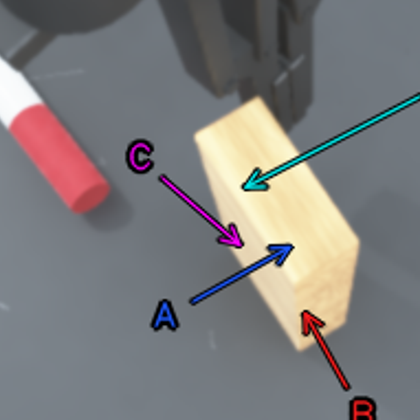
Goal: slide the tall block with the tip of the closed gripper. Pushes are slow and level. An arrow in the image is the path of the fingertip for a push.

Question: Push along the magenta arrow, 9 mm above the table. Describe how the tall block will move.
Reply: It slides along with almost no turn.
